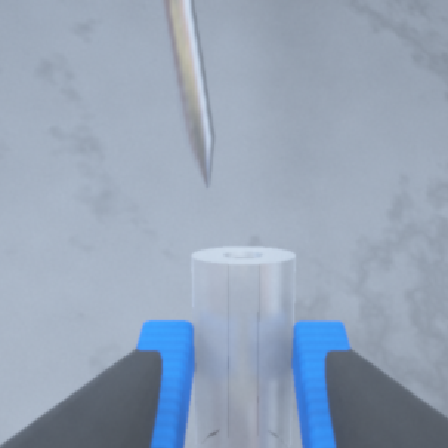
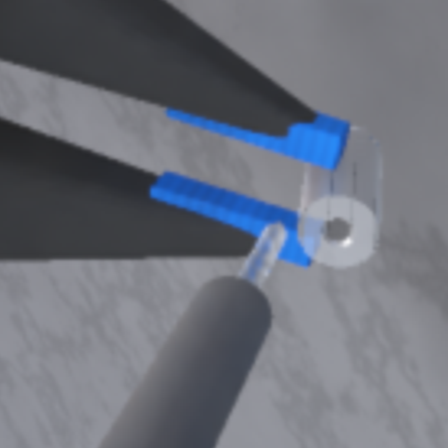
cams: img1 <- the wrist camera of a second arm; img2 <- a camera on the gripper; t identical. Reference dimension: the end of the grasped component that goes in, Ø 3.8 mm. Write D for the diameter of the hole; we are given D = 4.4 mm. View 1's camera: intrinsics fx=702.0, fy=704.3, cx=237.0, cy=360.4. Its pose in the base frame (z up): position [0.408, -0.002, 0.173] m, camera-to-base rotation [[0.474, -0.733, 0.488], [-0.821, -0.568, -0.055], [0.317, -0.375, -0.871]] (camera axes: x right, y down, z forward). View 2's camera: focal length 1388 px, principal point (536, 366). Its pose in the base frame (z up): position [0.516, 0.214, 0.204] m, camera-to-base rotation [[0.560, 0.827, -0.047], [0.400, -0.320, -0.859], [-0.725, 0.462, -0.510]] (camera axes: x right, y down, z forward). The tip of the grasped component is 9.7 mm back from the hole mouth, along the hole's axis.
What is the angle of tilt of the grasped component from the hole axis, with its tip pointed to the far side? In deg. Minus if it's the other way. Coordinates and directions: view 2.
9
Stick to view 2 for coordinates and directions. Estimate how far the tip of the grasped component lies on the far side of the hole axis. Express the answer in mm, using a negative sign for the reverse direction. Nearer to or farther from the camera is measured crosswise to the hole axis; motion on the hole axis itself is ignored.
-5.4
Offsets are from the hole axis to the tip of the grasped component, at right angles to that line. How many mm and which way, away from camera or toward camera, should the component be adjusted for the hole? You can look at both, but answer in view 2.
5.4 mm away from the camera.
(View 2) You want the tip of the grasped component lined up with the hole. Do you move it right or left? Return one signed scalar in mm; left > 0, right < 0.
-9.8
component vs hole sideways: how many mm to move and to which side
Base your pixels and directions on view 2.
9.8 mm, right
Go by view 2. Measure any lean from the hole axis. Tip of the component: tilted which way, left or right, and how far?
6° to the right
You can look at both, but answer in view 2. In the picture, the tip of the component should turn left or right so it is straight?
left
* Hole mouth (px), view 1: (243, 254)
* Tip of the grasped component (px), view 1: (207, 187)
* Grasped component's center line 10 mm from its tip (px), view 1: (192, 98)
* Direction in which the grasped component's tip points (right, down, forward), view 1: [0.15, 0.89, 0.42]
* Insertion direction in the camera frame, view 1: [0.00, 0.95, 0.31]
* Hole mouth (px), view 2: (338, 232)
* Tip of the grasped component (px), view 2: (280, 224)
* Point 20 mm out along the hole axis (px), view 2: (333, 291)
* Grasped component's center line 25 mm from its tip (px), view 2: (252, 275)
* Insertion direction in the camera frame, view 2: [-0.07, -0.56, 0.82]
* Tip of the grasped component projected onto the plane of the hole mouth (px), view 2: (285, 197)
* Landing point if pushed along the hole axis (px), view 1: (208, 268)
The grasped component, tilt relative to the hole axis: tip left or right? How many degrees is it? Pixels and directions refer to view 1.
9° right
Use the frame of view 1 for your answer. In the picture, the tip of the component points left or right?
right
